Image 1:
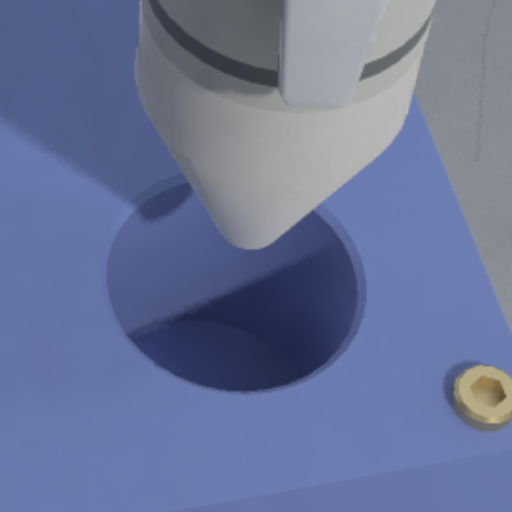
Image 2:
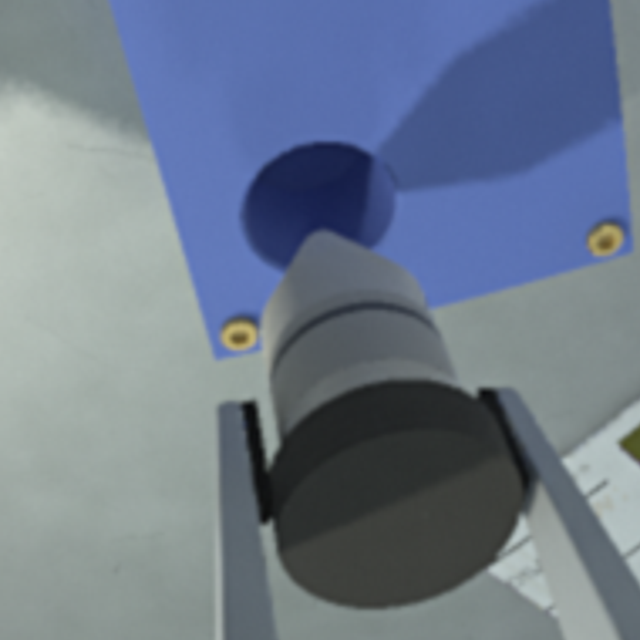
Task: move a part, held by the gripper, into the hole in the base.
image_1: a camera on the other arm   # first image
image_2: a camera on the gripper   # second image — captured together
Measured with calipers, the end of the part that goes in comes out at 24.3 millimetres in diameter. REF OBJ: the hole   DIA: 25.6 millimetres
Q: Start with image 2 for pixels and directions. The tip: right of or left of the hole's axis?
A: Left

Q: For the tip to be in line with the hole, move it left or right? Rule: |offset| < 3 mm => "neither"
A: neither

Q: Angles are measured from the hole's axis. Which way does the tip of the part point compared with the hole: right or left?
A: Left

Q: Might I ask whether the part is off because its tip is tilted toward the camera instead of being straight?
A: No

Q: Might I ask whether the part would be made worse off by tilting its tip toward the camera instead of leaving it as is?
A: No
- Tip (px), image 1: [249, 223]
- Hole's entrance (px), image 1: [233, 276]
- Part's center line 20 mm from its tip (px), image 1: [271, 89]
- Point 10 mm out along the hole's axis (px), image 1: [247, 219]
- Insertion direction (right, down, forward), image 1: [-0.13, 0.63, 0.77]
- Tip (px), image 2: [321, 247]
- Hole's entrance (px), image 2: [321, 210]
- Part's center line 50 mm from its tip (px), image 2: [380, 449]
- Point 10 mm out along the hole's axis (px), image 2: [329, 243]
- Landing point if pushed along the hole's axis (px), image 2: [313, 210]
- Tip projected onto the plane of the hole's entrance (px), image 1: [233, 287]
